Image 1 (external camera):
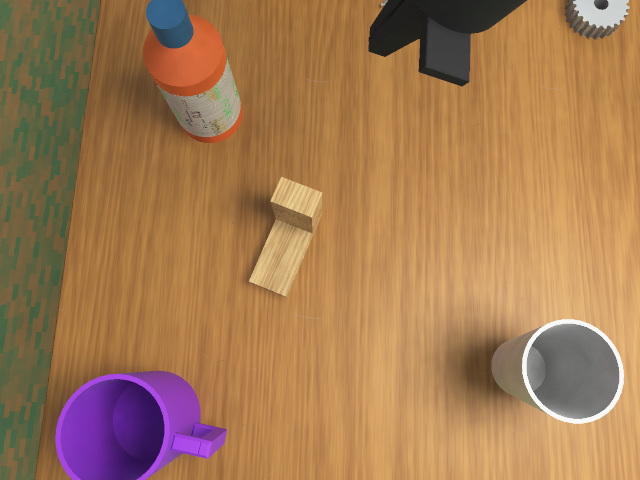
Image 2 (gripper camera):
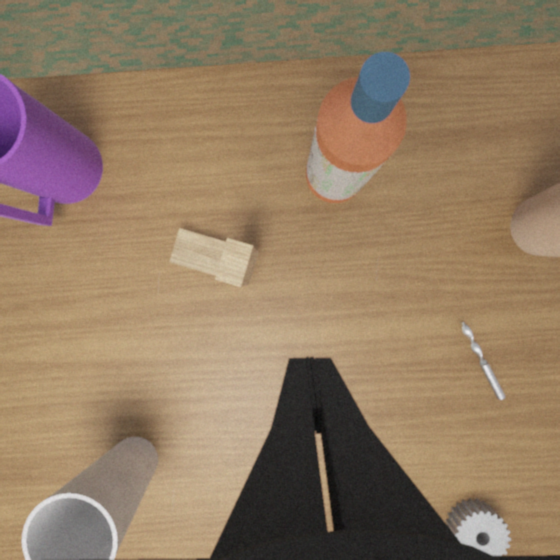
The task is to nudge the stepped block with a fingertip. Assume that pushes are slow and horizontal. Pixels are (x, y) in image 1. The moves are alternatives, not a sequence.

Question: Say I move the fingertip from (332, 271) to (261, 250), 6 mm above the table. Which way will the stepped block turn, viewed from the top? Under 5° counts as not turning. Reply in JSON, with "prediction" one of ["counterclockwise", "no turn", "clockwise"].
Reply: {"prediction": "clockwise"}

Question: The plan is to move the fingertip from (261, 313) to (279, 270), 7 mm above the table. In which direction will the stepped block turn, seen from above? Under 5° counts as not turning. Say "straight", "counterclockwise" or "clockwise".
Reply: straight

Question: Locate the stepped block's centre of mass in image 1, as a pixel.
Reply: (292, 223)

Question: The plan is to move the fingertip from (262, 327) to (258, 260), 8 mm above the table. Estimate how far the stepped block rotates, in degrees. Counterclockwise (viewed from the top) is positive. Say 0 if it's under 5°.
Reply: -16

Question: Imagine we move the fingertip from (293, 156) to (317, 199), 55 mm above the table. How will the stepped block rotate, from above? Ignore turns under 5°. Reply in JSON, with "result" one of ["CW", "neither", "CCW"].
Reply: {"result": "CW"}

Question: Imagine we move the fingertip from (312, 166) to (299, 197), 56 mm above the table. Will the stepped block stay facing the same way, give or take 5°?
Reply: Yes.

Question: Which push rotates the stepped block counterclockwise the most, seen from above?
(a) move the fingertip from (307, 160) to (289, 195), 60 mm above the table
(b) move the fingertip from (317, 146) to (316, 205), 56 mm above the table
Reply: (a)
